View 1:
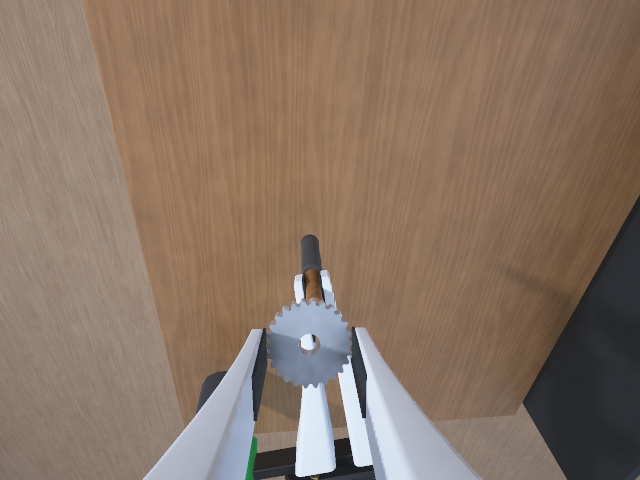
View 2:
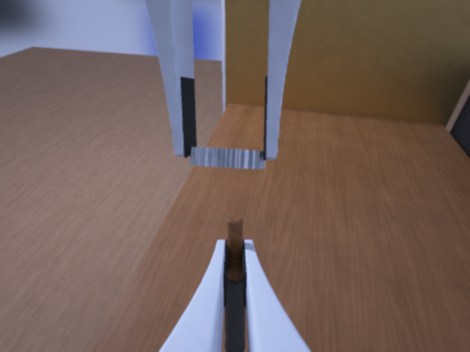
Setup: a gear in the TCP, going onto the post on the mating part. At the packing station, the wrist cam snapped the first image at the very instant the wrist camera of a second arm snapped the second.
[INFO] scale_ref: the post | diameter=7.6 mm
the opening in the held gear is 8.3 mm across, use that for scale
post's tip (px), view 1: (314, 305)
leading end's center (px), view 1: (308, 339)
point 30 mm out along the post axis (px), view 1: (317, 342)
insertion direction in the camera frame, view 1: [-0.05, -0.33, 0.94]
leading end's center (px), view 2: (227, 166)
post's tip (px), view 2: (235, 218)
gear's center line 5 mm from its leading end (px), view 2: (228, 155)
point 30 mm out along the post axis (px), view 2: (235, 159)
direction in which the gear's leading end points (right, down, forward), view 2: [-0.06, 1.00, 0.07]
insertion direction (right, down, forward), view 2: [0.00, 0.93, 0.37]
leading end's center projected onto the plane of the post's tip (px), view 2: (228, 218)
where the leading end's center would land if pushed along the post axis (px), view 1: (307, 307)
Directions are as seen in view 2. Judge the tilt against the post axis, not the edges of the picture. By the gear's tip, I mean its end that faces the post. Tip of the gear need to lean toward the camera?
No
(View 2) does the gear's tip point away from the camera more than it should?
no
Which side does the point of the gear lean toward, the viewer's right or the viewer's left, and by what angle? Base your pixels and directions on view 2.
The viewer's left, 3.6°
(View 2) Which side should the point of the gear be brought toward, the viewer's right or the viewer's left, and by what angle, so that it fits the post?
The viewer's right, 3.6°
